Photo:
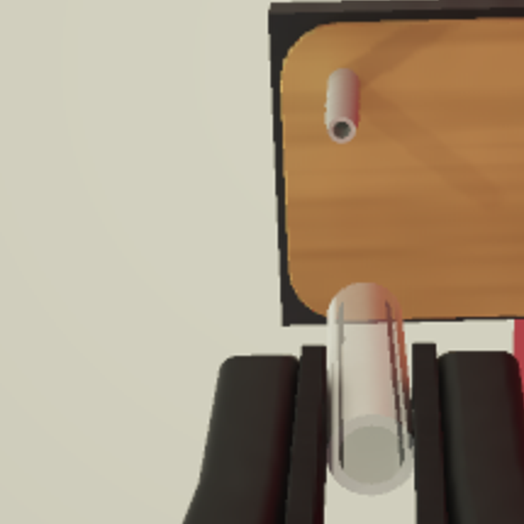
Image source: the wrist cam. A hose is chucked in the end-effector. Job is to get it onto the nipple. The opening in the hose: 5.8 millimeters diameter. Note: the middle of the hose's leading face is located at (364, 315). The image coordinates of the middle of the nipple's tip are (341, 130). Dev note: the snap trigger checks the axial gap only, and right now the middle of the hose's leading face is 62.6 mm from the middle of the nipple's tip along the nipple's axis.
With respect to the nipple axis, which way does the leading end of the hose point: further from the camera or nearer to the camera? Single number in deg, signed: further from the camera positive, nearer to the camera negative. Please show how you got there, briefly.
If it were straight, the hose would be seen about 25° from end-on
It's seen about 25° from end-on
Its rear end leans 25 - 25 = 0°
So: 0
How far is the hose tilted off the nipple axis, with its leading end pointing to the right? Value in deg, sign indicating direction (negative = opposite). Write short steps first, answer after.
Leading end at (364, 315)
20 mm back along its center line: (369, 408)
If it were straight, that would be at (365, 408)
The difference has a component of 4.1 px to the right
At about 10.68 px/mm, that's 4.1 / 10.68 = 0.4 mm
Its rear end leans asin(0.4 / 20) = 1° that way, so its leading end points to the left
So: -1
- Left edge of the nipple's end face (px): (327, 129)
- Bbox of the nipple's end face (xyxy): [327, 116, 355, 143]
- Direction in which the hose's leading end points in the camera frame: [-0.04, -0.26, 0.96]
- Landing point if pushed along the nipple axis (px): (363, 134)
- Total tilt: 1°
